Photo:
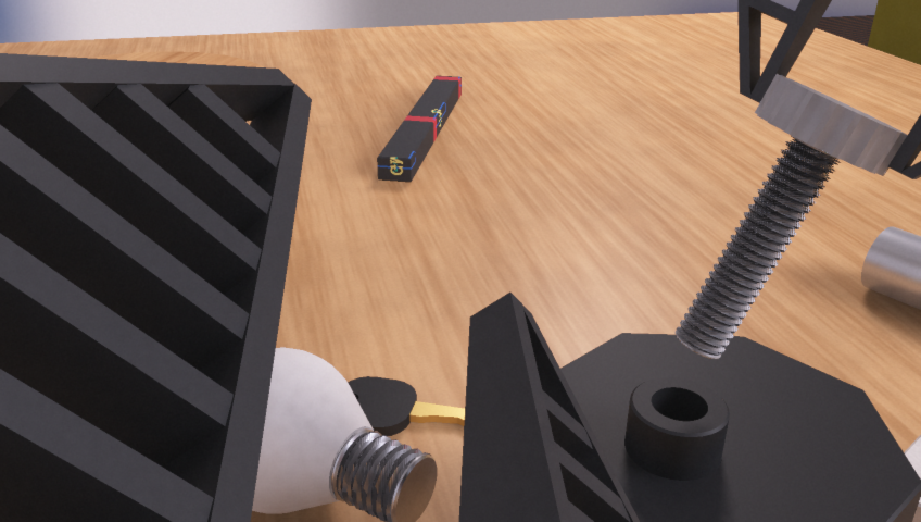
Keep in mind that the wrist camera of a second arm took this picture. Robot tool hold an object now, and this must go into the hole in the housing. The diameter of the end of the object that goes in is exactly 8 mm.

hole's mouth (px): (679, 403)
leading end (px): (697, 344)
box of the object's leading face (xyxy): [674, 330, 720, 359]
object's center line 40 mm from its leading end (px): (840, 106)
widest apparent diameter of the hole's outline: 58 px
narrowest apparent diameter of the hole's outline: 32 px
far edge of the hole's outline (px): (682, 388)
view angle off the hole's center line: 54.7°
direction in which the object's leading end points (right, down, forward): [-0.39, 0.85, 0.36]
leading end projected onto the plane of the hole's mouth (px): (689, 392)
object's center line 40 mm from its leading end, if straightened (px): (738, 88)
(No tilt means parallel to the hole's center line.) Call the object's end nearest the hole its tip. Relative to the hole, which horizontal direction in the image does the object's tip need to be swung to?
Right
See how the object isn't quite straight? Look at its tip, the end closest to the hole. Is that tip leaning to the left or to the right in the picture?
Left
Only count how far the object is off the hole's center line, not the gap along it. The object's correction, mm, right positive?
-1.2 mm
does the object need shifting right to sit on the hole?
no
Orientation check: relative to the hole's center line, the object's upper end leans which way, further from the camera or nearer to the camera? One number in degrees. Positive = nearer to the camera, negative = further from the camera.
-11.5
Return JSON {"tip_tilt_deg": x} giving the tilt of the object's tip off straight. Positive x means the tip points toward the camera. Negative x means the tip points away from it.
{"tip_tilt_deg": 11.5}
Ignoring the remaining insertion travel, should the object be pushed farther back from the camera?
No.
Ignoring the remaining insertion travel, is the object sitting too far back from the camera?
Yes.
